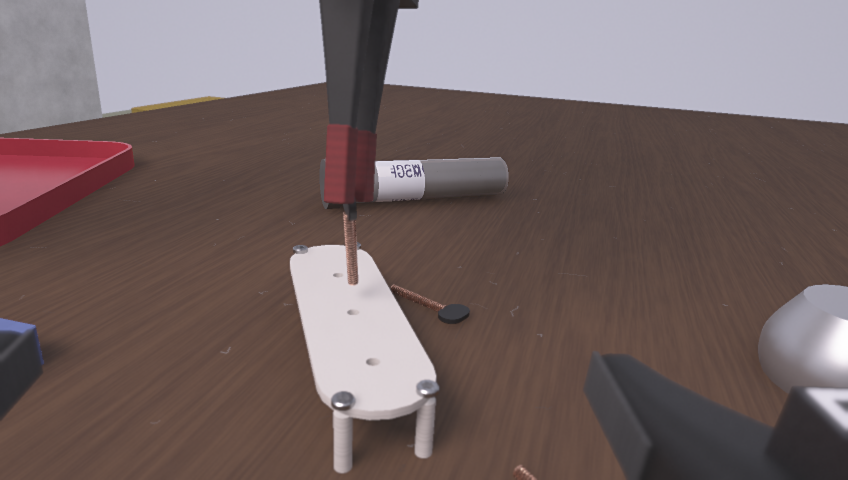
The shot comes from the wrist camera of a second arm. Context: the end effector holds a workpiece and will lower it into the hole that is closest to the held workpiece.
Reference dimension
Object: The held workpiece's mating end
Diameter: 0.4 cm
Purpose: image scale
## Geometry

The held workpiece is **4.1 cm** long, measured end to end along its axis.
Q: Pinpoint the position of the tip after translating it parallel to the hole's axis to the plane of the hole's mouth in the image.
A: (353, 301)

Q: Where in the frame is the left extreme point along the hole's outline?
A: (346, 312)

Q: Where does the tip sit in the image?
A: (353, 282)

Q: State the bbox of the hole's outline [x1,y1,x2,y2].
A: [346, 309, 359, 315]

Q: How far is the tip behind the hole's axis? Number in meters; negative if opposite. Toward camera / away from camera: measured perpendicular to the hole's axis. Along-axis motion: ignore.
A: 0.008

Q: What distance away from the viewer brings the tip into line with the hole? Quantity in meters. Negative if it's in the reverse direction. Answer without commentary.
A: -0.008

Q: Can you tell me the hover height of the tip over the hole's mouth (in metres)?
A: 0.008 m

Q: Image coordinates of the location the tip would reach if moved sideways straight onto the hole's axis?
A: (353, 292)

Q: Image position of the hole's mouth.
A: (353, 312)

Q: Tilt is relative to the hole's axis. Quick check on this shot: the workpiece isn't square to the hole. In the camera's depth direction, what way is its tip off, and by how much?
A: Away from the camera, 15.8°

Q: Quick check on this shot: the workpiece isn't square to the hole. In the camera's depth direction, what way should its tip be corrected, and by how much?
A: Toward the camera, 15.8°
